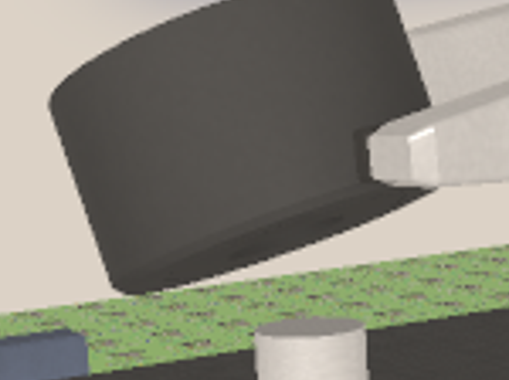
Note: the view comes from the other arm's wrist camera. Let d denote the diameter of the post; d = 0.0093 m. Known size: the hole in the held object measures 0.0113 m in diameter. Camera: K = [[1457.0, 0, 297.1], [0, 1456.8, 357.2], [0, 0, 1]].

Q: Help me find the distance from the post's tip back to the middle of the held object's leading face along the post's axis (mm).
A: 6.5 mm
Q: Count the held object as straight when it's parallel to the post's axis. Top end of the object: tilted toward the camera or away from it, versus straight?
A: Away
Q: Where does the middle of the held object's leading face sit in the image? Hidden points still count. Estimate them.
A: (286, 238)
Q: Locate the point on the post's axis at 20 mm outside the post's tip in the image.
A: (296, 85)
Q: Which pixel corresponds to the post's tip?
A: (309, 326)
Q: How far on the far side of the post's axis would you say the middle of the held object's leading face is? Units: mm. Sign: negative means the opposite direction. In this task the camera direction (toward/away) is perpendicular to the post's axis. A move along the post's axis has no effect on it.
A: 8.7
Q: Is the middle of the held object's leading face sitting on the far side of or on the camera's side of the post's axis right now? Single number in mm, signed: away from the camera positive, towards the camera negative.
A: 8.7
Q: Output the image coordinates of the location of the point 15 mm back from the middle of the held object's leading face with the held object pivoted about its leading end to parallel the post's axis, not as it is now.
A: (276, 66)
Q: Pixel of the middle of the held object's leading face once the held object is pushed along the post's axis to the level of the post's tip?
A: (290, 309)
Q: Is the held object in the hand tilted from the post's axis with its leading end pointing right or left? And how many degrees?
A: Right, 16.1°
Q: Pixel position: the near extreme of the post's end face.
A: (310, 337)
